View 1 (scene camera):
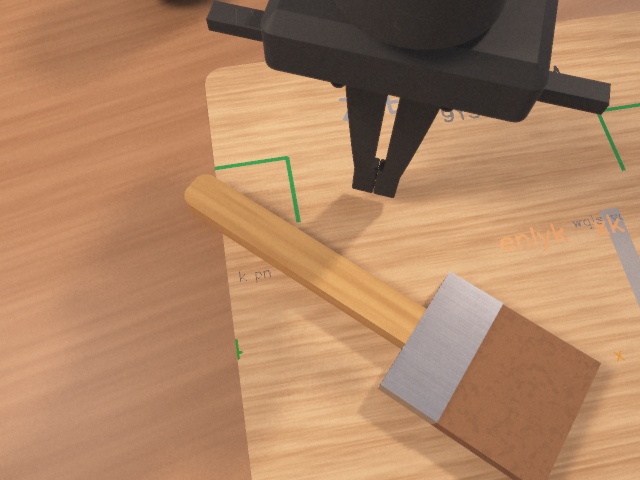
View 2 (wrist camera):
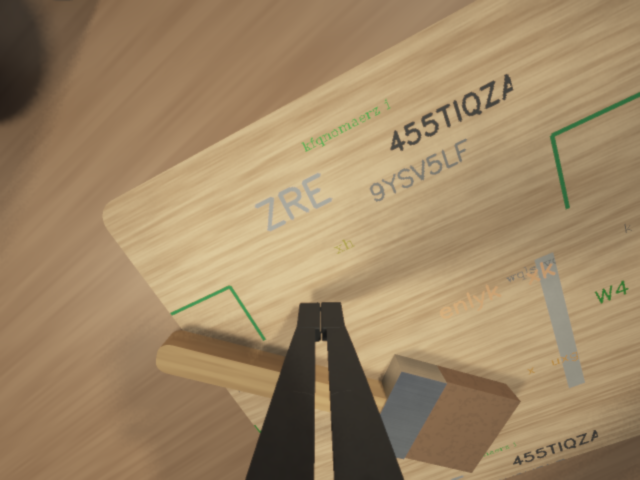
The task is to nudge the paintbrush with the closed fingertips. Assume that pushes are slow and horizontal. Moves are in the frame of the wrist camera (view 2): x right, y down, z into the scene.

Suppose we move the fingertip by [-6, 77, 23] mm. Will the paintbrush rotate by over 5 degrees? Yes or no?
Yes

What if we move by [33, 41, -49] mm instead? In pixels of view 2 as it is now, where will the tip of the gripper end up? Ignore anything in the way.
[427, 479]
